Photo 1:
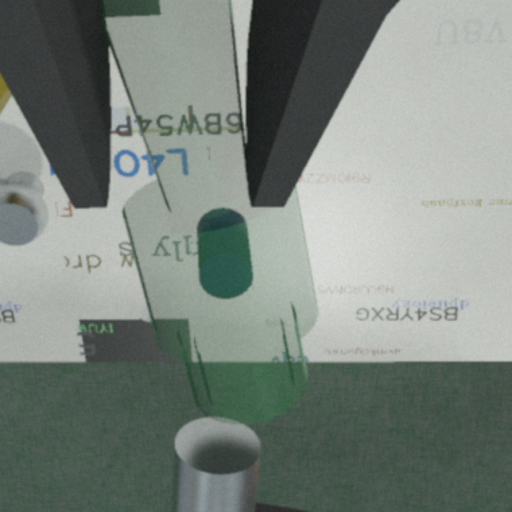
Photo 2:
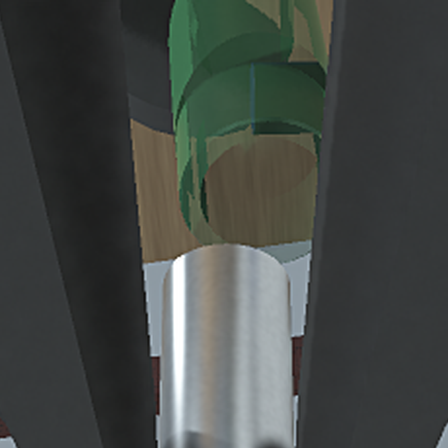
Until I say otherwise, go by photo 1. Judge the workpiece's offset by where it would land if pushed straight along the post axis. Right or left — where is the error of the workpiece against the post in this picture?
Right
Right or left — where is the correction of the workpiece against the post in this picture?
Left
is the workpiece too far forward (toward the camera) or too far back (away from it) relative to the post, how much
too far back, 4.1 mm
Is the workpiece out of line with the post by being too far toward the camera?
No
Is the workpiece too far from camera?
Yes
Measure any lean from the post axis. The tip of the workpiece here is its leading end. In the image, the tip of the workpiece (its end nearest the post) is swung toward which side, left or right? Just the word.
right
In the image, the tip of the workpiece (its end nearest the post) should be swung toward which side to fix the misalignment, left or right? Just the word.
left
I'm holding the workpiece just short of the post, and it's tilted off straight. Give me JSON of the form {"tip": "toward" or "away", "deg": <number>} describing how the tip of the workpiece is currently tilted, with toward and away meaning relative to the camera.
{"tip": "away", "deg": 4}
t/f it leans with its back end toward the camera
true
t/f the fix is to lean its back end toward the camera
false
